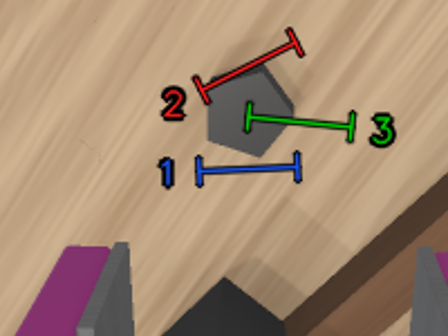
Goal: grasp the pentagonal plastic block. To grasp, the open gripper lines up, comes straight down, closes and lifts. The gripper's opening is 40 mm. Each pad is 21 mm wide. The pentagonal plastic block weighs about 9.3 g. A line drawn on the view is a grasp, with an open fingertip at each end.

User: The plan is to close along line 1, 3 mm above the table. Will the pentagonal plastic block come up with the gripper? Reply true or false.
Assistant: false
